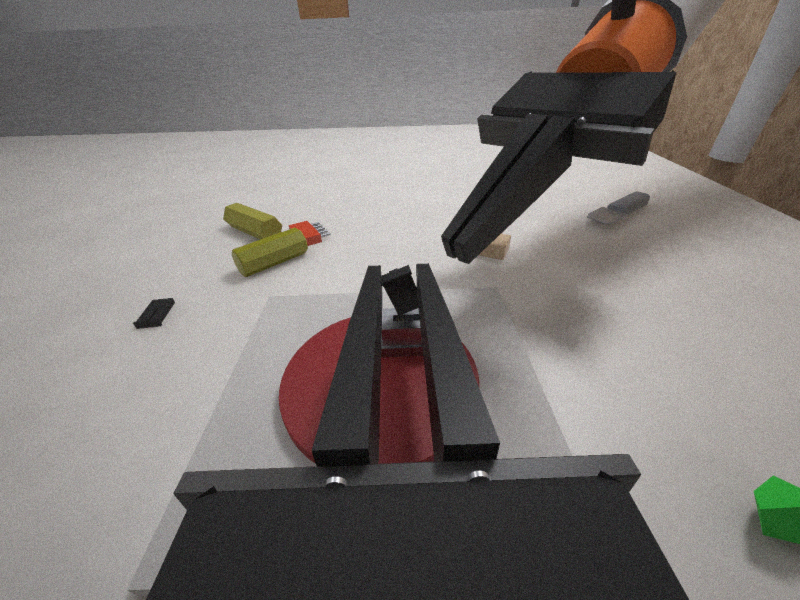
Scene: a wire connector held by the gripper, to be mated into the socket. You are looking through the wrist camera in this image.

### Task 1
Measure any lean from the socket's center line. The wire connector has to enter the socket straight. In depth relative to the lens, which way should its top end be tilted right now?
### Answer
Away from the lens

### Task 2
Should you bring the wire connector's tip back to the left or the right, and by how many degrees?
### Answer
The left, 16°

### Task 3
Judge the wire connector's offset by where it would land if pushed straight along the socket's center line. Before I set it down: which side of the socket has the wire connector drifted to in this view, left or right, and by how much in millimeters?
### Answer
Right, 1.9 millimeters

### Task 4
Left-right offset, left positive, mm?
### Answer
-1.9 mm

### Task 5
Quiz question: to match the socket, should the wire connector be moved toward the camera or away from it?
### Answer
Toward it

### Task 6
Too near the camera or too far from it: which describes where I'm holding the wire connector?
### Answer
Too far from it.

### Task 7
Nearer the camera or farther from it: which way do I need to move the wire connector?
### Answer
Nearer the camera.

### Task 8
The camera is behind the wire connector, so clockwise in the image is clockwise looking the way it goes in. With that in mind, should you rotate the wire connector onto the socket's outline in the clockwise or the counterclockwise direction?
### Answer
Rotate it in the clockwise direction.

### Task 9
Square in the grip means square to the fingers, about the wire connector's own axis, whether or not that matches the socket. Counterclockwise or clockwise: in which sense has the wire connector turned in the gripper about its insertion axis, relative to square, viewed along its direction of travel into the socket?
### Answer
Counterclockwise
